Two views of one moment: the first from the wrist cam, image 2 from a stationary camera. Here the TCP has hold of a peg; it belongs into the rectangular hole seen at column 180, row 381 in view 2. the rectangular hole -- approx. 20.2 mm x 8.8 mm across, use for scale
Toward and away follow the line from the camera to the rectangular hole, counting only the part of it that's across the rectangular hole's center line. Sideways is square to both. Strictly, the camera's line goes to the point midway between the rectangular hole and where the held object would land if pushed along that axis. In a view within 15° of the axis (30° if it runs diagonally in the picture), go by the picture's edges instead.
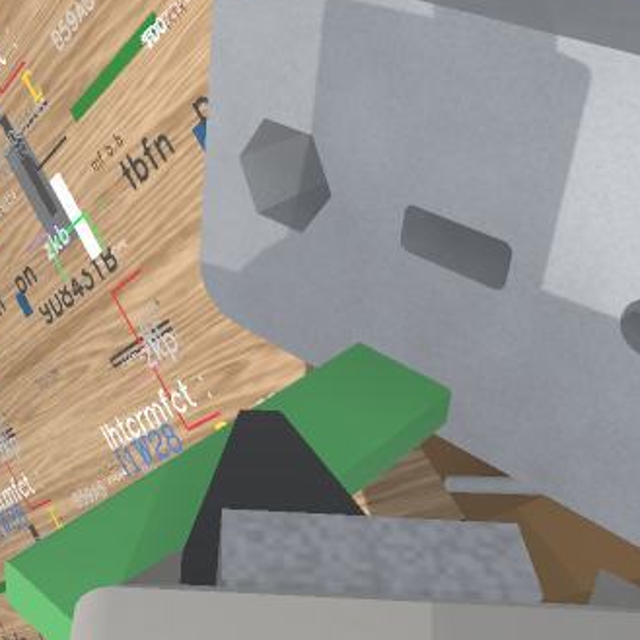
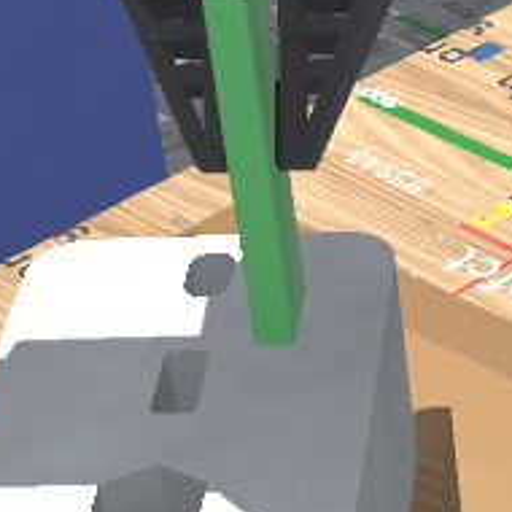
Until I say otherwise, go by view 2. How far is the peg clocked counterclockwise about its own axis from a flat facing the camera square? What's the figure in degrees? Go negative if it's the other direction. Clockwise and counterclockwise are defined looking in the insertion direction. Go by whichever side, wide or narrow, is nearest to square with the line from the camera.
-12

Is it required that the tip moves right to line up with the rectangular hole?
No

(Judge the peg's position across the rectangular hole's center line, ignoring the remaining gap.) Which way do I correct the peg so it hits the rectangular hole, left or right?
left
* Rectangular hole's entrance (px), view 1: (453, 246)
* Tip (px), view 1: (399, 382)
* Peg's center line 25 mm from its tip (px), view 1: (303, 449)
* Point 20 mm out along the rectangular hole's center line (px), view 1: (383, 287)
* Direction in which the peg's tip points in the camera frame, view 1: [0.70, -0.30, 0.65]
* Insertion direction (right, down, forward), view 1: [0.70, -0.30, 0.65]
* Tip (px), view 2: (280, 316)
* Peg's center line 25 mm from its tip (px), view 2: (263, 200)
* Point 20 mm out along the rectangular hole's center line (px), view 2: (164, 292)
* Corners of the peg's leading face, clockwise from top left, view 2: (267, 288), (306, 287), (294, 345), (254, 346)
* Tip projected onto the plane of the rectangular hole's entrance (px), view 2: (289, 374)
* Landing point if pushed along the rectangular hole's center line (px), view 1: (441, 353)
